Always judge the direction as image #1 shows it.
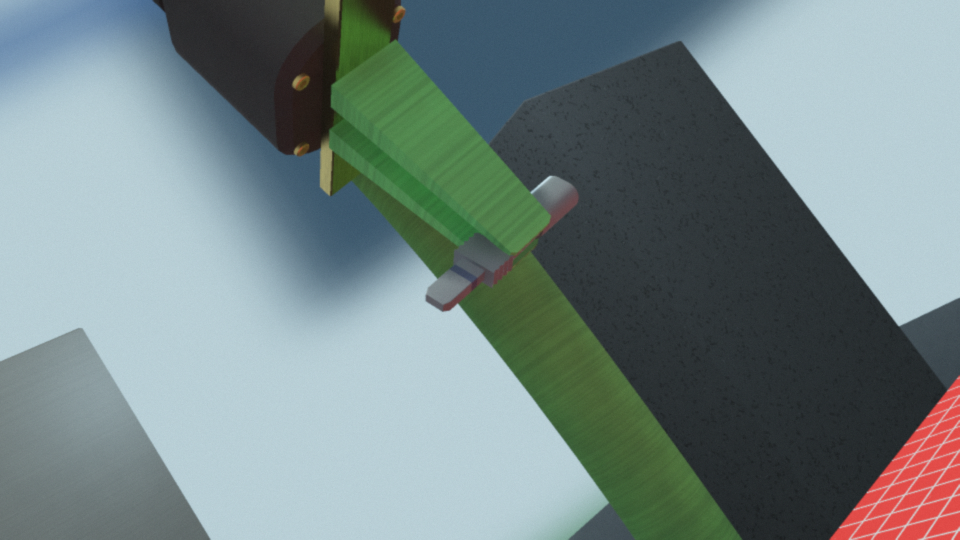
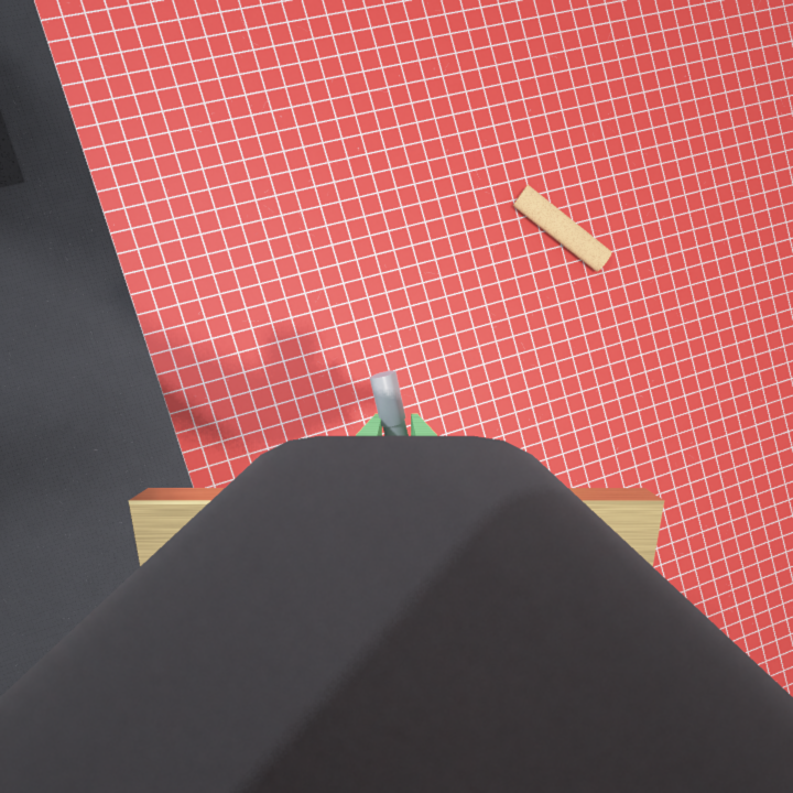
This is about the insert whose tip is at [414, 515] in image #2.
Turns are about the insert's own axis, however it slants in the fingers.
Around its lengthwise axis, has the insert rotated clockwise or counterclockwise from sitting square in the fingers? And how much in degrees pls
Counterclockwise, 18°
